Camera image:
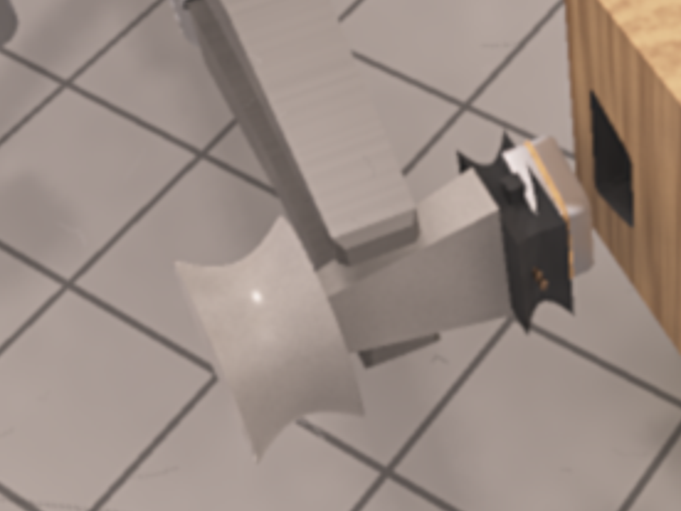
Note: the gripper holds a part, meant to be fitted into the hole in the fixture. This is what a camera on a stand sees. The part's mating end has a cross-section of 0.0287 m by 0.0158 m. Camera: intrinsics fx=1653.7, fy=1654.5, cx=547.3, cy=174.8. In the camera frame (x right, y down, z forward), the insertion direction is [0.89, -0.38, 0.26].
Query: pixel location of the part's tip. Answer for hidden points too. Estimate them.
[573, 208]
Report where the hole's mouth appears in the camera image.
[612, 167]
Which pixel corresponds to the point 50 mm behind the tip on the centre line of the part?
[320, 318]
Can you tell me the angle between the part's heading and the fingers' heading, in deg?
93.8°
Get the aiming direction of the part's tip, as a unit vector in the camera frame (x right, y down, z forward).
[0.89, -0.38, 0.26]
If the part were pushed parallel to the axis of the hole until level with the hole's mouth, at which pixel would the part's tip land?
[618, 189]
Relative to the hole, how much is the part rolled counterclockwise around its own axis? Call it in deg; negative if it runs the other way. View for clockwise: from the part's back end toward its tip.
0.0
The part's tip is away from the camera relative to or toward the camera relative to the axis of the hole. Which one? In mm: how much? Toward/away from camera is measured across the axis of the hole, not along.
away, 2.2 mm
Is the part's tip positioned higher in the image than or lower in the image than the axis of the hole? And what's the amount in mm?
lower, 4.2 mm
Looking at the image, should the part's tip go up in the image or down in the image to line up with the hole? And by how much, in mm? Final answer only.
up, 4.2 mm
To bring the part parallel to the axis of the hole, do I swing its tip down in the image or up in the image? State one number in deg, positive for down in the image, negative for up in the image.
0.0
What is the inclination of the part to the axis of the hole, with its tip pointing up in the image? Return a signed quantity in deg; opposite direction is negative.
0.0
